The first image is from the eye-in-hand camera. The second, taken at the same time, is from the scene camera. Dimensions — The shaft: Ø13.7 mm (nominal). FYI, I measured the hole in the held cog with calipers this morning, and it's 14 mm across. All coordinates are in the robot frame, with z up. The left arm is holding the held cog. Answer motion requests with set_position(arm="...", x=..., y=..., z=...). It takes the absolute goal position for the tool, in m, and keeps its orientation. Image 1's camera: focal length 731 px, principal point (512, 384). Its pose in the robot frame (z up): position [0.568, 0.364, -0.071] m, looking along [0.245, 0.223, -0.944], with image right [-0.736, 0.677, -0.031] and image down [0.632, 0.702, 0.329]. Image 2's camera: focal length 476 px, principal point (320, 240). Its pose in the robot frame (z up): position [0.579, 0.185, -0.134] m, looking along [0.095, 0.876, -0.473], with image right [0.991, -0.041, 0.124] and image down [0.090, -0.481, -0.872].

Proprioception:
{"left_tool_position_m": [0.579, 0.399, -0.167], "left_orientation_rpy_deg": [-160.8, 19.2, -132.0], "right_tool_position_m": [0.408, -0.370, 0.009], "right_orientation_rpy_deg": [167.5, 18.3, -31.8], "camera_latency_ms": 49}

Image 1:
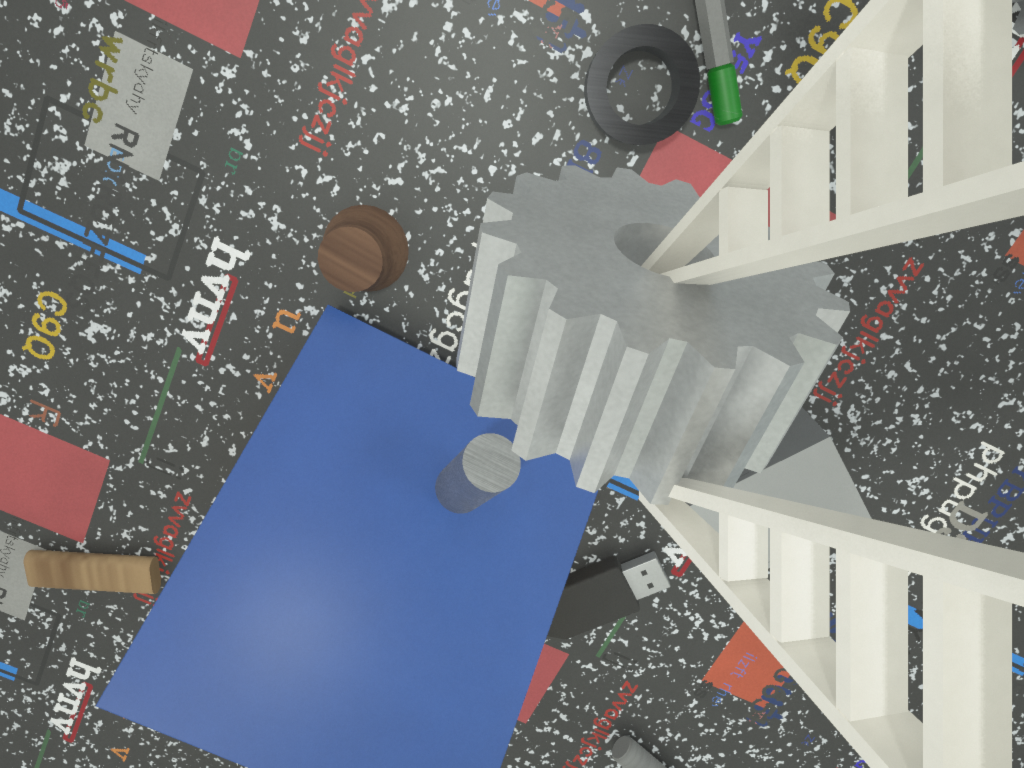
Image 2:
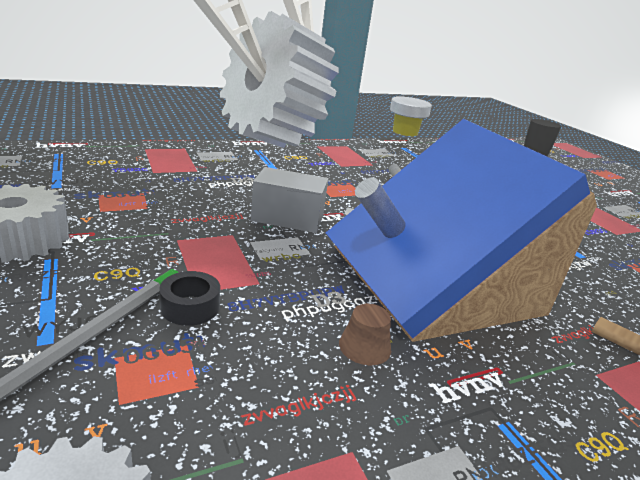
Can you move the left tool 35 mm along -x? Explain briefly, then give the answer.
Now at [0.579, 0.399, -0.167]
Move by [-0.035, 0.000, 0.000]
x: 0.579 - 0.035 = 0.544
y: 0.399 + 0.000 = 0.399
z: -0.167 + 0.000 = -0.167
Answer: set_position(arm="left", x=0.544, y=0.399, z=-0.167)
